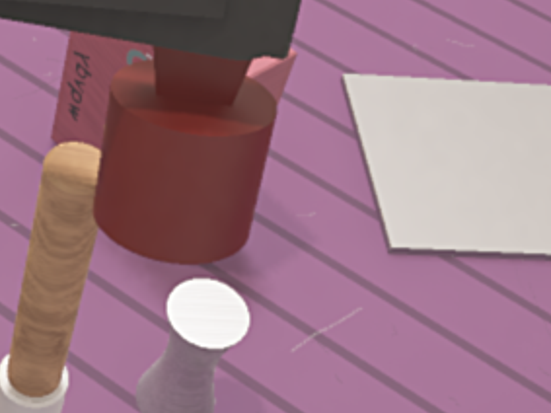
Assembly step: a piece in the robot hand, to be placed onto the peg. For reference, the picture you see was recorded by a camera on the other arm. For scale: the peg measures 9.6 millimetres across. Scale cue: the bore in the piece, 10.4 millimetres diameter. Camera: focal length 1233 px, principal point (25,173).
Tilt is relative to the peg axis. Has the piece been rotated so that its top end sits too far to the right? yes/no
no
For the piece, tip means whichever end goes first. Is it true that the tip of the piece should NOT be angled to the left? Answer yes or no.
no
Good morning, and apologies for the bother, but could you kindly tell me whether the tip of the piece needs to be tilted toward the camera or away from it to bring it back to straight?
Away
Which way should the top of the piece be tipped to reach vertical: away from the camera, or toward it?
toward
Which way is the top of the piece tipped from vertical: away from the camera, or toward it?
away
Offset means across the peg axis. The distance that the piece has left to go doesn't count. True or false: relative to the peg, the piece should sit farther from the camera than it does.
True
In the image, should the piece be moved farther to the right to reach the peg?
No
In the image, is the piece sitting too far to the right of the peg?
Yes
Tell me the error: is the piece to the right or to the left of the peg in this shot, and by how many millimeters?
To the right, 13.8 millimeters
